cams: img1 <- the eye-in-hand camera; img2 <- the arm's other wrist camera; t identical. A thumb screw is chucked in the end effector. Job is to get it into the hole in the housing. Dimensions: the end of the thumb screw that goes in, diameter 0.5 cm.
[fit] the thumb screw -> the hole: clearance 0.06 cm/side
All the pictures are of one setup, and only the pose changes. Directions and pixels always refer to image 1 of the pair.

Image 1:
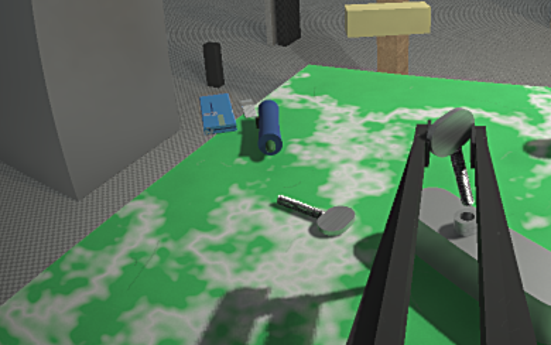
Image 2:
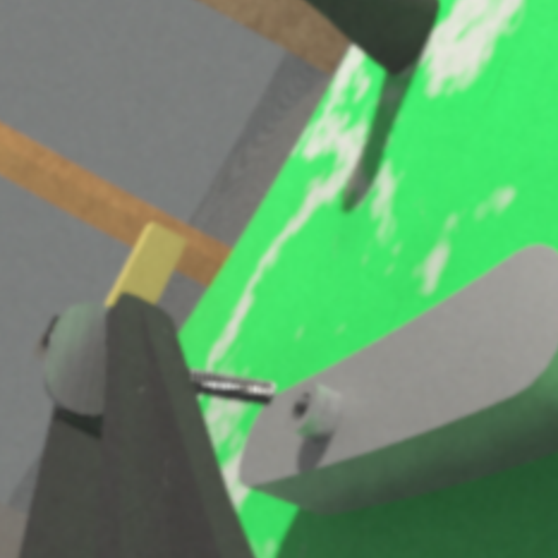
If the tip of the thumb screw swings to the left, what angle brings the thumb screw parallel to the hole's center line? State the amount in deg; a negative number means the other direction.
+12
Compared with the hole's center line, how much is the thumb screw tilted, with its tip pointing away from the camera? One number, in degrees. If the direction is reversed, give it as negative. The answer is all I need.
+8
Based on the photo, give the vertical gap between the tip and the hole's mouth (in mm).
7.0 mm

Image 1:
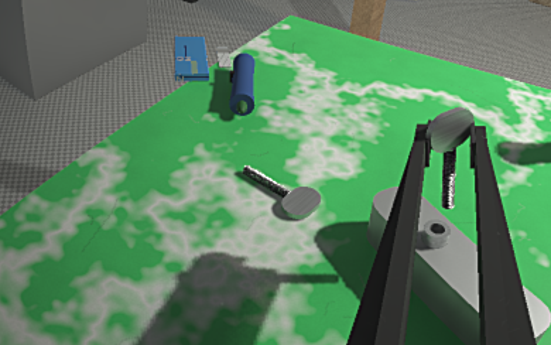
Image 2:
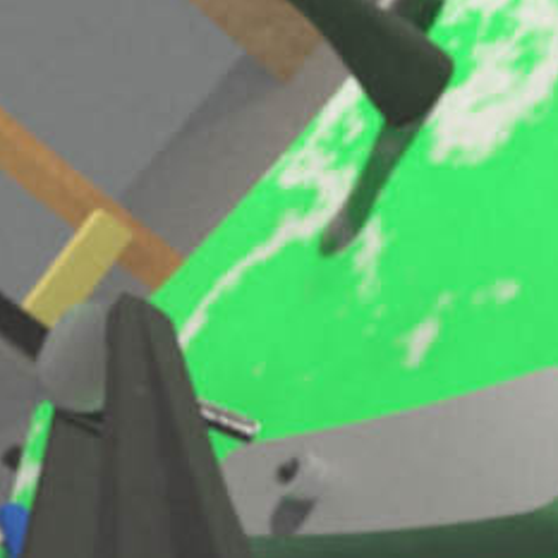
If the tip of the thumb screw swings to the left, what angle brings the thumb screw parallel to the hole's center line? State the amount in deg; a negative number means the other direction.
+11
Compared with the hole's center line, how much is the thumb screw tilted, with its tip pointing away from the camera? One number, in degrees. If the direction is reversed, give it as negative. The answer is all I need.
-1
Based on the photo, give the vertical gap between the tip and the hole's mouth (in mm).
10.1 mm

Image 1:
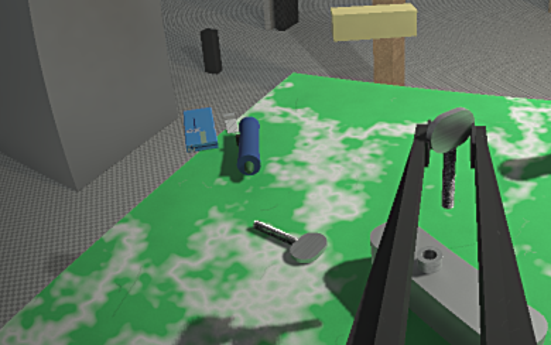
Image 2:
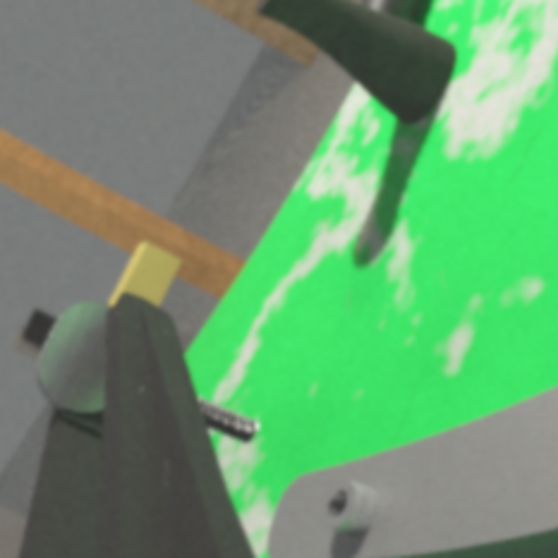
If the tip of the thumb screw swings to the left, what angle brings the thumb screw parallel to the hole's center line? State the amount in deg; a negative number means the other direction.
0
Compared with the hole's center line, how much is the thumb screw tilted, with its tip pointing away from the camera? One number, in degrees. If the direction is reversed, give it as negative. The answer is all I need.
0
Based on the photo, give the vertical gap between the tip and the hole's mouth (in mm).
24.2 mm
